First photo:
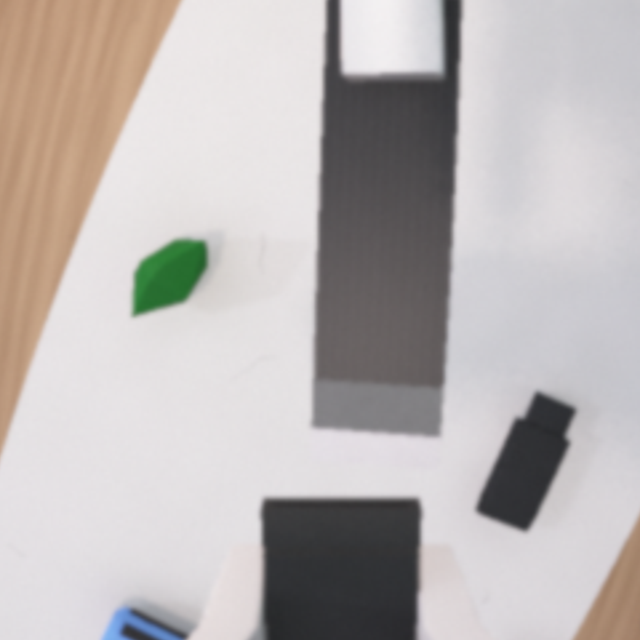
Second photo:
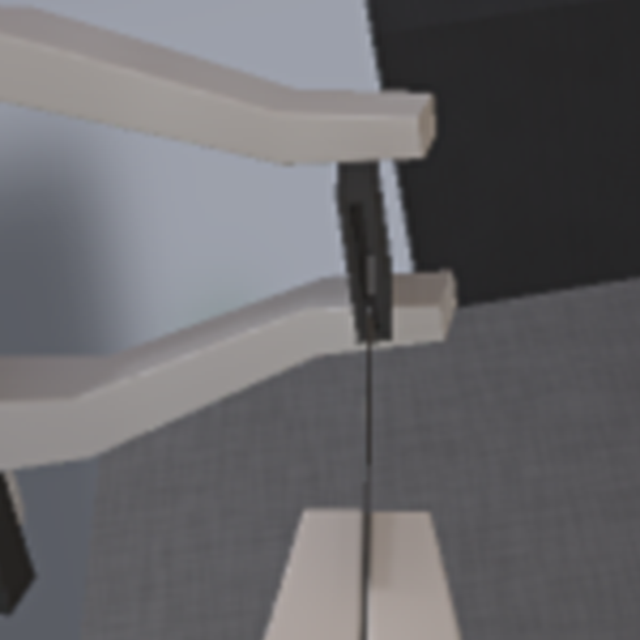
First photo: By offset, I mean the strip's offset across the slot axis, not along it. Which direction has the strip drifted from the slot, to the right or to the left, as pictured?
It has drifted to the right.

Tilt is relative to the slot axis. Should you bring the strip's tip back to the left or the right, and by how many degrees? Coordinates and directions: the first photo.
The right, 2°

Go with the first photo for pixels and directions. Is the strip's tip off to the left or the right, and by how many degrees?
The left, 2°
